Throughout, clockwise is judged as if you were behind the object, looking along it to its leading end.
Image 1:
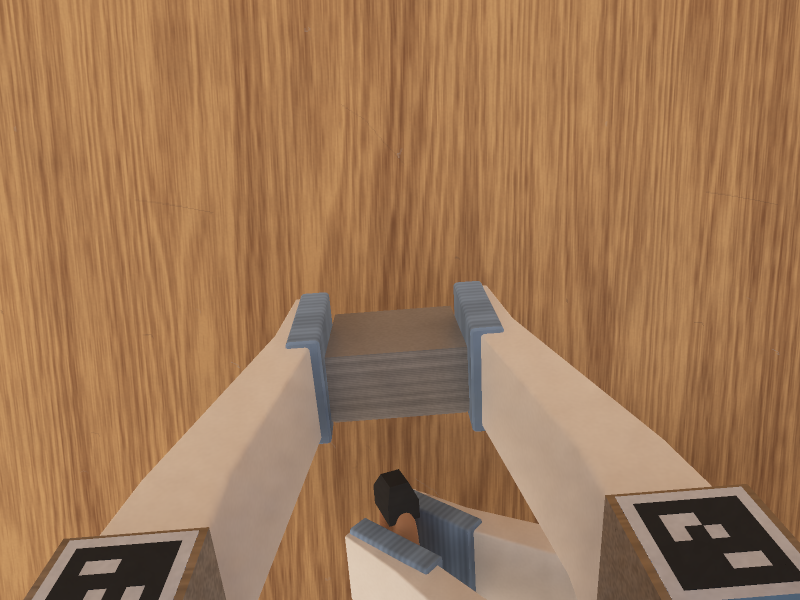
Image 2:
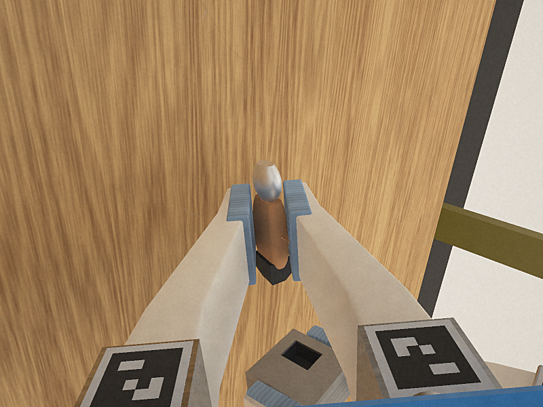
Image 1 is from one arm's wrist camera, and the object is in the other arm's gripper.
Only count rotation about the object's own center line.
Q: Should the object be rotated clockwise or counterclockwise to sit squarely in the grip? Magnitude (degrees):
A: clockwise, 28 degrees
